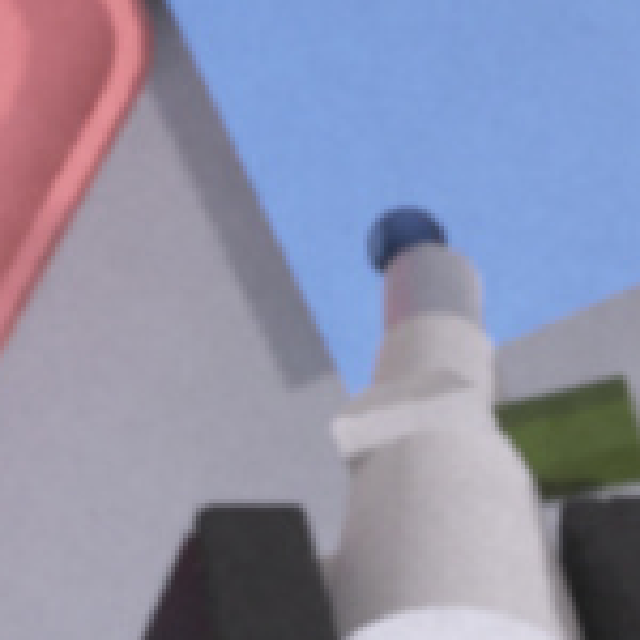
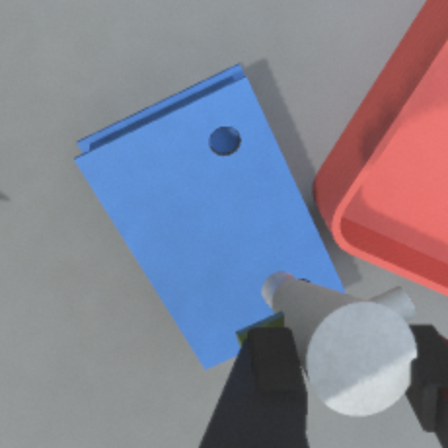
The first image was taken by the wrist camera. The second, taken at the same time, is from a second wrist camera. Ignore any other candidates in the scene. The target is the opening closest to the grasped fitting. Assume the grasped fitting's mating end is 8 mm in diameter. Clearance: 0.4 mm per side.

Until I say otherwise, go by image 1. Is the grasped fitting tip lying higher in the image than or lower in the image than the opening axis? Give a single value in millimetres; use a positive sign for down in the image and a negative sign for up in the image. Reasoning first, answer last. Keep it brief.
Tip at [431, 278], opening at [407, 246]
Gap along the axis ≈ 67.7 mm
Pushed straight in, it lands at [386, 196]
Its miss has a component of 49.8 px up in the image
Scale that way ≈ 8.29 px/mm
Offset = 49.8 / 8.29 = 6.0 mm
Final answer: -6.0
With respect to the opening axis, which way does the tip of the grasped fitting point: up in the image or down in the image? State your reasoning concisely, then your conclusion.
Tip at [431, 278]
30 mm back along its center line: [443, 510]
If it were straight, that would be at [467, 346]
The difference has a component of 173.5 px down in the image
At about 15.02 px/mm, that's 173.5 / 15.02 = 11.6 mm
Its tail end leans asin(11.6 / 30) = 23° that way, so its tip points up in the image
Final answer: Up
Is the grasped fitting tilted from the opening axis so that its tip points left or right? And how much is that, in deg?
Right, 2°
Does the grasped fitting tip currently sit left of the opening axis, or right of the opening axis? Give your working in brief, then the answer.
Tip at [431, 278], opening at [407, 246]
Gap along the axis ≈ 67.7 mm
Pushed straight in, it lands at [386, 196]
Its miss has a component of 21.0 px left
Scale that way ≈ 8.41 px/mm
Offset = 21.0 / 8.41 = 2.5 mm
Final answer: Left
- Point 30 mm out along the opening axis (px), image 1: [426, 283]
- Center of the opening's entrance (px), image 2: [225, 141]
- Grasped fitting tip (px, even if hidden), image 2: [278, 289]
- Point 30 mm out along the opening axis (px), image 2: [240, 186]
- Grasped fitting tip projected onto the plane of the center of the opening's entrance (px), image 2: [233, 159]
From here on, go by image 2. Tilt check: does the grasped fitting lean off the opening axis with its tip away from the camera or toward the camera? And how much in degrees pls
Away, 21°
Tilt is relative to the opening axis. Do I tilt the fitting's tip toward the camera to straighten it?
Yes.
